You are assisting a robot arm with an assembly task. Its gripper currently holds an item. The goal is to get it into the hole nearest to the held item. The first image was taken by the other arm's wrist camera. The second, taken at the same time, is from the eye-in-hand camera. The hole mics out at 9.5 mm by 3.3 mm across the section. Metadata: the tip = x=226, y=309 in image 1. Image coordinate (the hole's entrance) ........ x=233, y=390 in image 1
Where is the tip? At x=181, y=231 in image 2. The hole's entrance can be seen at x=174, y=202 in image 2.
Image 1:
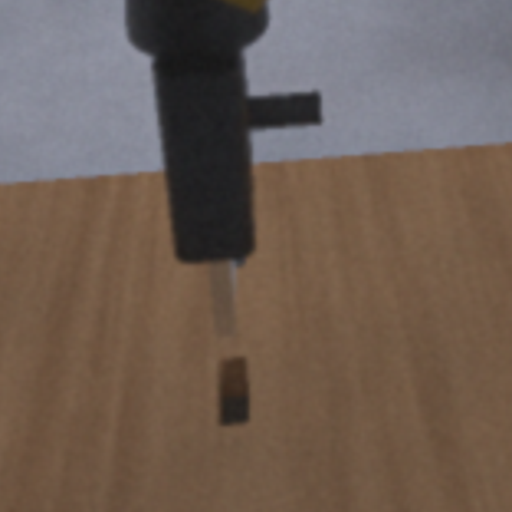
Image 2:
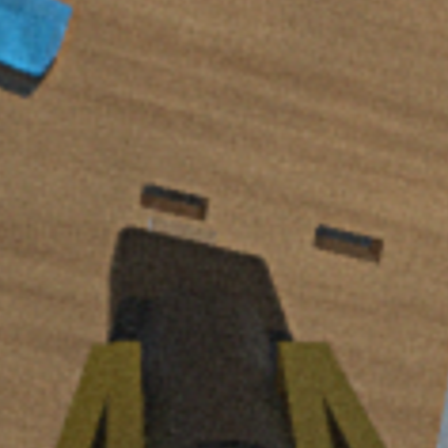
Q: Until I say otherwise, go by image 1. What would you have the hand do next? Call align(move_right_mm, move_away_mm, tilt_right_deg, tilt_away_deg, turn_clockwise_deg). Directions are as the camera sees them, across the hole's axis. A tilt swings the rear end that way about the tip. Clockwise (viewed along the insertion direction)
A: align(0.0, -0.4, 0, 0, 0)
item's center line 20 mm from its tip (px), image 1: x=211, y=153
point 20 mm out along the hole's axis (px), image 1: x=220, y=247
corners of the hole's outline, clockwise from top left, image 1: x=218, y=359, x=248, y=356, x=249, y=423, x=218, y=426
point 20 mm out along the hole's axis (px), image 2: x=182, y=255
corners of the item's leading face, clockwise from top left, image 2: x=152, y=216, x=213, y=230, x=210, y=247, x=149, y=232
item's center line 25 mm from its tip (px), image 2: x=194, y=312
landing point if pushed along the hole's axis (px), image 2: x=176, y=203
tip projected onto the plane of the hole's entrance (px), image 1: x=233, y=387
